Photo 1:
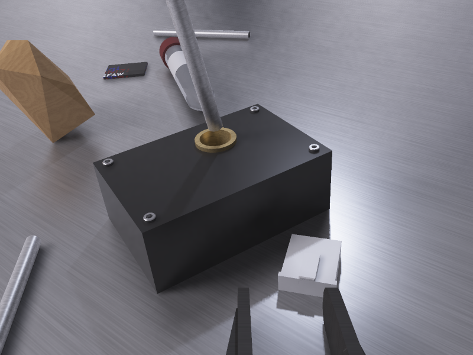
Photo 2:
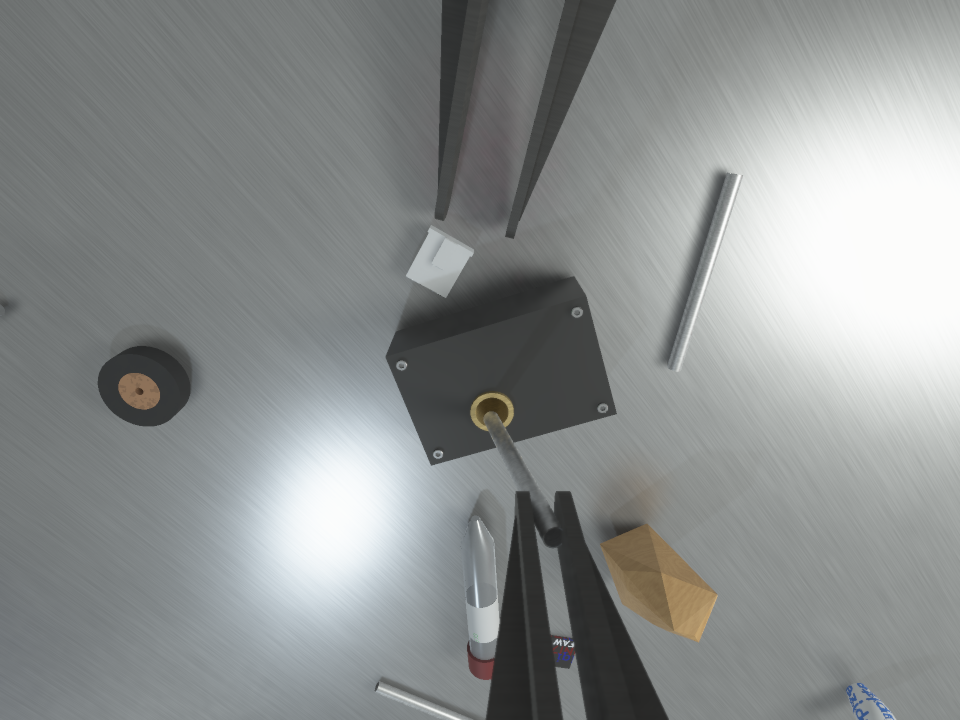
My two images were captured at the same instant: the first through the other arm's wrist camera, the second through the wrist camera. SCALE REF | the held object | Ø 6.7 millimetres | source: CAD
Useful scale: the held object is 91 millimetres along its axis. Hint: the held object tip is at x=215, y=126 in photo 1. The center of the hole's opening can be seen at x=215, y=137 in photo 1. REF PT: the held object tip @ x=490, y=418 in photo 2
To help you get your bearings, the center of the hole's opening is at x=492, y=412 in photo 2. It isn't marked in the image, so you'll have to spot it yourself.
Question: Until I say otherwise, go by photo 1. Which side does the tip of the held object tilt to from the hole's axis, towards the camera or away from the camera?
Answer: Away

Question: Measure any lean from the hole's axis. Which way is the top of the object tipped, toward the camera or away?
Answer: toward

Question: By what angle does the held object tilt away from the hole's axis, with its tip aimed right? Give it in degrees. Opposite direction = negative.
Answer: +9

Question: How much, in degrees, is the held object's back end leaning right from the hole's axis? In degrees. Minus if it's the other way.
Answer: -9
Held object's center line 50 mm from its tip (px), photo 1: x=183, y=25
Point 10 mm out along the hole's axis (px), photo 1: x=213, y=118
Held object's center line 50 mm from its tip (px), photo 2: x=518, y=470
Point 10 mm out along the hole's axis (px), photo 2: x=492, y=423
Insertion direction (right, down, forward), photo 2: [0.00, -0.39, 0.92]
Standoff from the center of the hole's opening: 0.0056 m
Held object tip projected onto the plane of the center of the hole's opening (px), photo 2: x=490, y=412
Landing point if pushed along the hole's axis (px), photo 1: x=216, y=137
